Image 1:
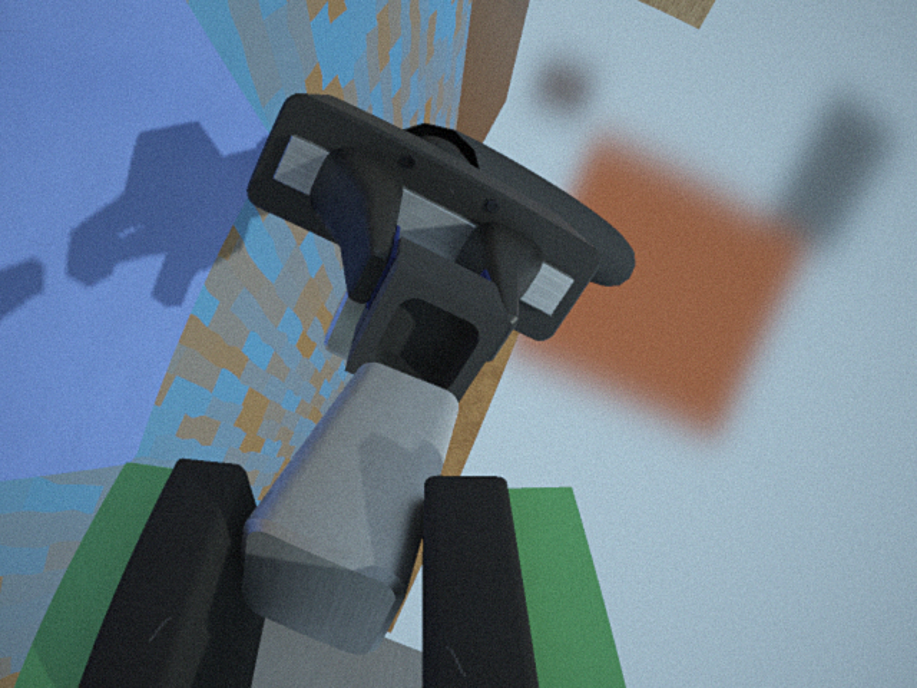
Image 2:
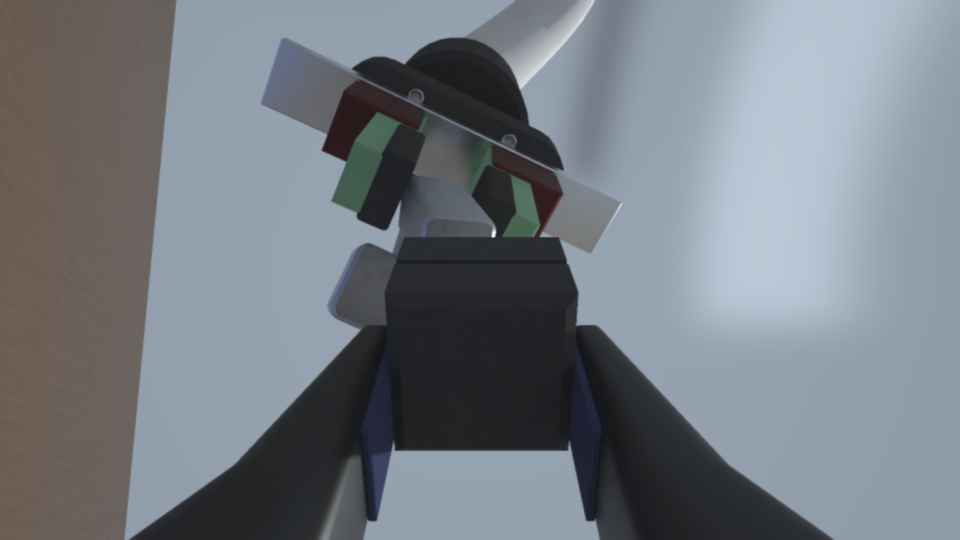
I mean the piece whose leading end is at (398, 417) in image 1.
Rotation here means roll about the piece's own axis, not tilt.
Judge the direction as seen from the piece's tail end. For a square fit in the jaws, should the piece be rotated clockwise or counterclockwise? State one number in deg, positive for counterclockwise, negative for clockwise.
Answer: 17
